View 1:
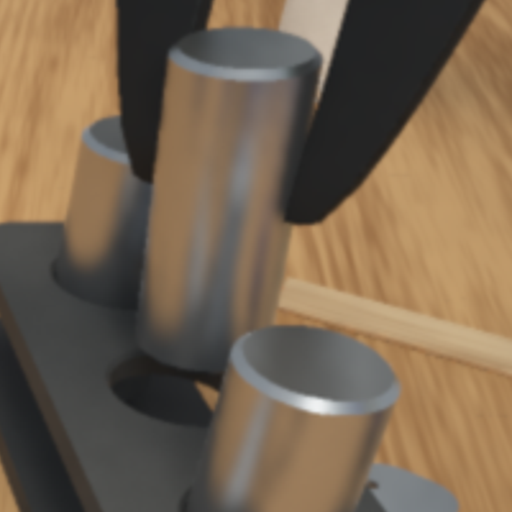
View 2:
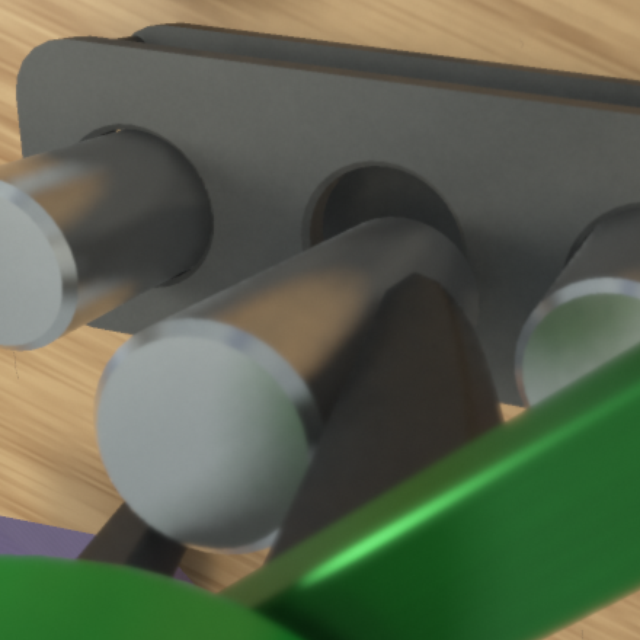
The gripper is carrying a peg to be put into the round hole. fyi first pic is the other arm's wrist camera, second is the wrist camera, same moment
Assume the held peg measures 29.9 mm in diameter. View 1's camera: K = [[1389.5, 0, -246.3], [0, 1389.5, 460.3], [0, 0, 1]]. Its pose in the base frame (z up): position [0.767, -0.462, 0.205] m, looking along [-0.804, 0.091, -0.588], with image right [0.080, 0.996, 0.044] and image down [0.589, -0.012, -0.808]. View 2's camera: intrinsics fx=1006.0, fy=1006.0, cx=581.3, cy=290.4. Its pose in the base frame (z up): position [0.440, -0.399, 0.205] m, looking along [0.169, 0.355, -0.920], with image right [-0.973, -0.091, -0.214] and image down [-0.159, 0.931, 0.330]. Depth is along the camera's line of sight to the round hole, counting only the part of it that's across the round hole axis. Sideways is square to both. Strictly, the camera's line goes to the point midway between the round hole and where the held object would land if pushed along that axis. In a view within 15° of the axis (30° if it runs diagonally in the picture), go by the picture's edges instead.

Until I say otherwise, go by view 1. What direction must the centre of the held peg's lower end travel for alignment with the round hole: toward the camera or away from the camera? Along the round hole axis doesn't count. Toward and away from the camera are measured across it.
toward
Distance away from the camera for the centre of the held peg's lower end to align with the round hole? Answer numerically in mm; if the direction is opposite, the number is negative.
-8.7
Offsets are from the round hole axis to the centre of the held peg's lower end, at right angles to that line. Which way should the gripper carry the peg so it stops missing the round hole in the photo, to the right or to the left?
It should carry it to the left.
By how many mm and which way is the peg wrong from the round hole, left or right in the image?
2.5 mm right
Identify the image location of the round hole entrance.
[178, 385]
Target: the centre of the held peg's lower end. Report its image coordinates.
[201, 344]
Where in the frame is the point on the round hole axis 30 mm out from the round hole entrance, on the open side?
[209, 269]
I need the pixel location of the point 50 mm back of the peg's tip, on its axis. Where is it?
[232, 136]
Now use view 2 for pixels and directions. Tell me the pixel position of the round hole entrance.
[382, 247]
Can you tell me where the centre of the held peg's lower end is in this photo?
[401, 296]
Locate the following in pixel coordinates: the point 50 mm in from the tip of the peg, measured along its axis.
[275, 390]
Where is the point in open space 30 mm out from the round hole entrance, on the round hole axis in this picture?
[308, 302]
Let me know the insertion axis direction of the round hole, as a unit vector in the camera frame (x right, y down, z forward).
[0.21, -0.33, 0.92]
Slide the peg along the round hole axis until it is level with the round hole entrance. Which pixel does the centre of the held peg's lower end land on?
[415, 284]
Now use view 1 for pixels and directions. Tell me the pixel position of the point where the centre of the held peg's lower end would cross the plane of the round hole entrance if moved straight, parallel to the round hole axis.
[194, 369]
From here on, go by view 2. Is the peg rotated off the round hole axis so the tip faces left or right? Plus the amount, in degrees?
left, 2°
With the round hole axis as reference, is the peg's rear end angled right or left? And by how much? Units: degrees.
right, 2°
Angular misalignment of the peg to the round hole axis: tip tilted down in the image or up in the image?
down
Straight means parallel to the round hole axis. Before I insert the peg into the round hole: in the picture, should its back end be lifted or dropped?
Dropped
